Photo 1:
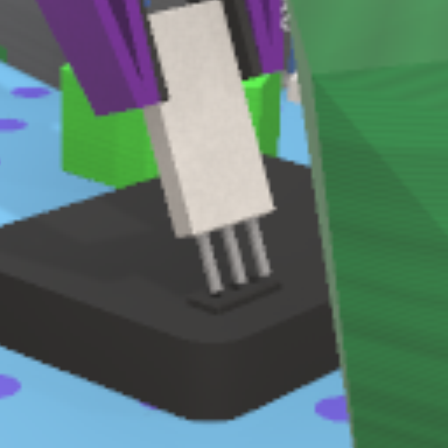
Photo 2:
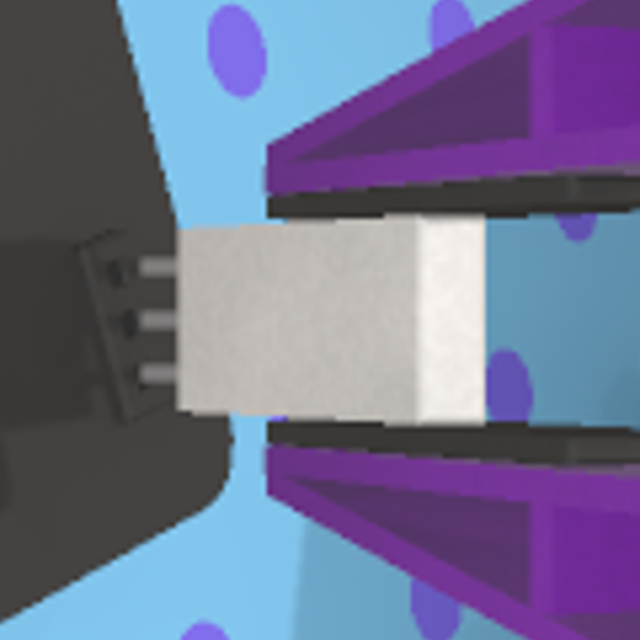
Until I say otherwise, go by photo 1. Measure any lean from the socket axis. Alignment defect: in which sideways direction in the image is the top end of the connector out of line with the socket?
Left

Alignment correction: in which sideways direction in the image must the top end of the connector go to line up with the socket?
Right

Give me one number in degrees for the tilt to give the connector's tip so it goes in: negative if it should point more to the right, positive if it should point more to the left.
+16°

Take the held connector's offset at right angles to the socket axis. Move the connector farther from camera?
Yes

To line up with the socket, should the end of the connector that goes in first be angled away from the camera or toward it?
away

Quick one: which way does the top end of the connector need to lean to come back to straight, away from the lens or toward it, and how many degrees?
Toward the lens, 14°

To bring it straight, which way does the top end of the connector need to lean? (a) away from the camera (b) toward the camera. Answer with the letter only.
b

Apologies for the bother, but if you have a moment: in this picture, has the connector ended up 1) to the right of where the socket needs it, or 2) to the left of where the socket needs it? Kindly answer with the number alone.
1
